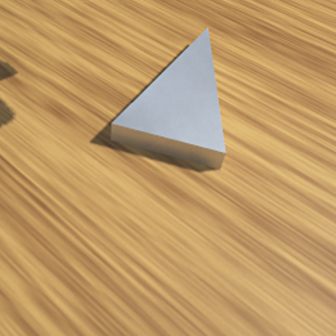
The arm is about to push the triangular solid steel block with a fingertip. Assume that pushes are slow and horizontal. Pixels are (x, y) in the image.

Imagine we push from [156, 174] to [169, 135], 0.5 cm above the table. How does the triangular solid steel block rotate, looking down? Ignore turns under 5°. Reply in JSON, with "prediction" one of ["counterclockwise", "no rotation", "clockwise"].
{"prediction": "no rotation"}
